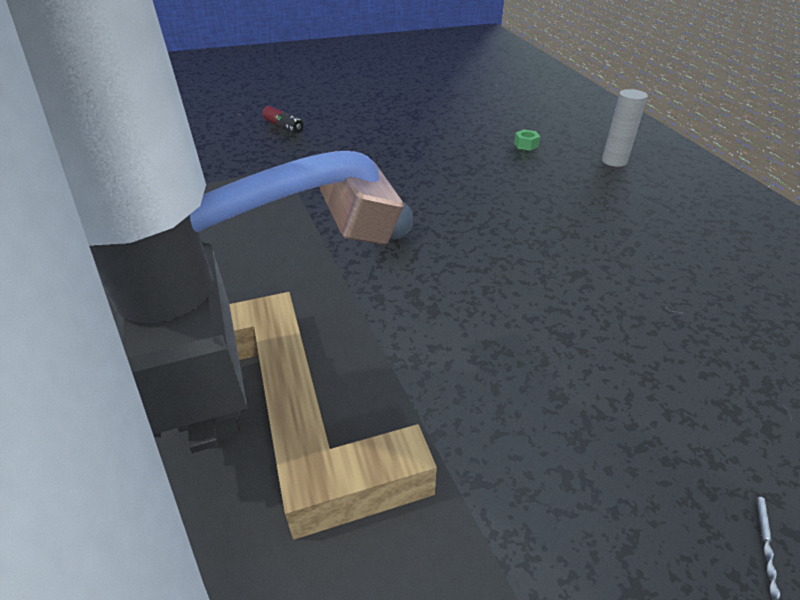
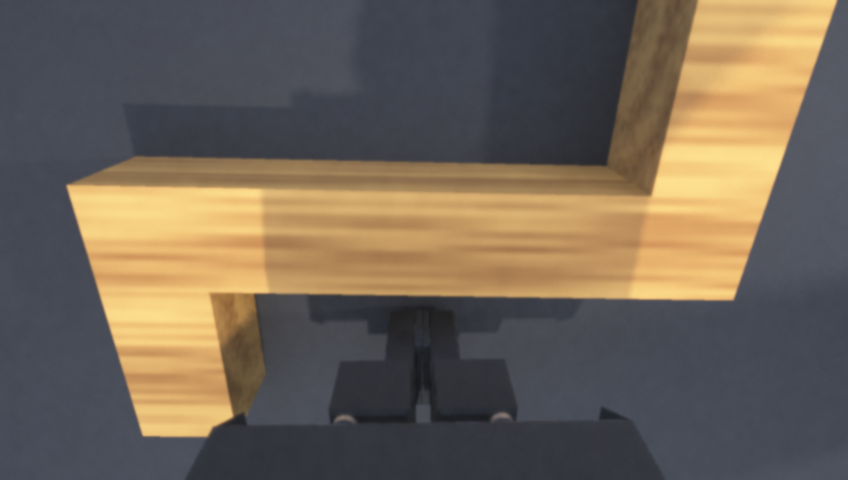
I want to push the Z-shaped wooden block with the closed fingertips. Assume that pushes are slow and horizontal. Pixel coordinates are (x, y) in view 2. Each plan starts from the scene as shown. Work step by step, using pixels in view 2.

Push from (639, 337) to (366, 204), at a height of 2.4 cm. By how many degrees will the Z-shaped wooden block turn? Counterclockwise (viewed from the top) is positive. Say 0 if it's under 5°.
Center of mass: (421, 225)
Looking along the push, its line passes 0.2 cm right of the center of mass.
The fingertip meets that side 63° from head-on, so it slides along it, and the force ends up right of the center of mass.
That turns it counterclockwise.
Answer: 9

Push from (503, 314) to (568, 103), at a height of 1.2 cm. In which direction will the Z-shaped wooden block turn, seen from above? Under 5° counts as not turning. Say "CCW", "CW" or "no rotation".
Center of mass: (421, 225)
Looking along the push, its line passes 3.1 cm right of the center of mass.
Pushing on the right turns it counterclockwise.
Answer: CCW

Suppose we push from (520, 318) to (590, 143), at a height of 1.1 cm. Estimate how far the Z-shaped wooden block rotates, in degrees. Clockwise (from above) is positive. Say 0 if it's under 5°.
Center of mass: (421, 225)
Looking along the push, its line passes 3.9 cm right of the center of mass.
Pushing on the right turns it counterclockwise.
Answer: -24
